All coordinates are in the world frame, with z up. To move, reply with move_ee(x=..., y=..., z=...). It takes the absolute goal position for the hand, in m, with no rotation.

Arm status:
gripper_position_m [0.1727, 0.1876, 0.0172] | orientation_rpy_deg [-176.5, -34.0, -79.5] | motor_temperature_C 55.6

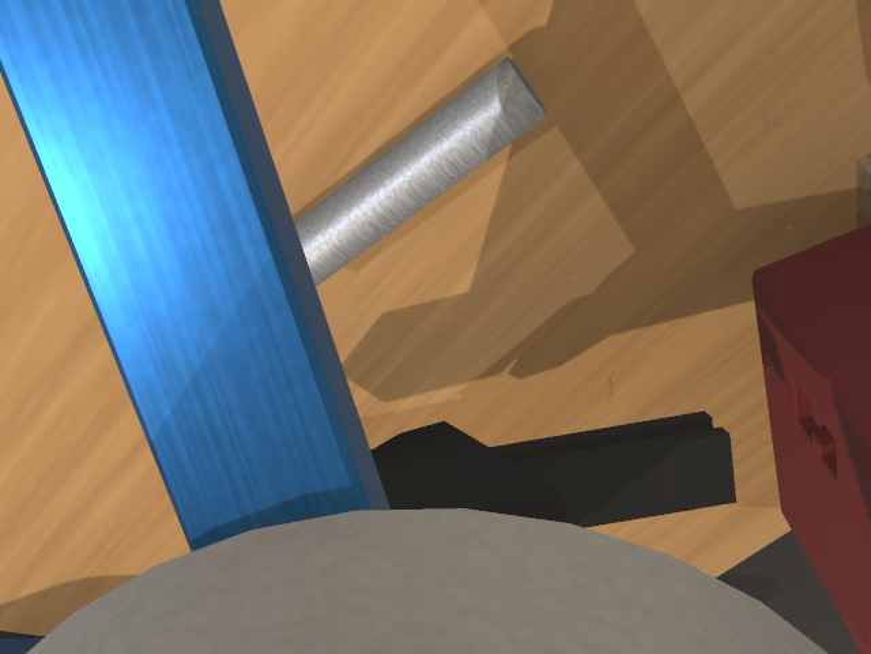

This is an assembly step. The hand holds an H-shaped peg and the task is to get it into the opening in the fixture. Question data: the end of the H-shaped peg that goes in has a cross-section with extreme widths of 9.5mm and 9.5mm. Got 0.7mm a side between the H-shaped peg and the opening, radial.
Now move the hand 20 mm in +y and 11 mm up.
move_ee(x=0.1727, y=0.2076, z=0.0282)
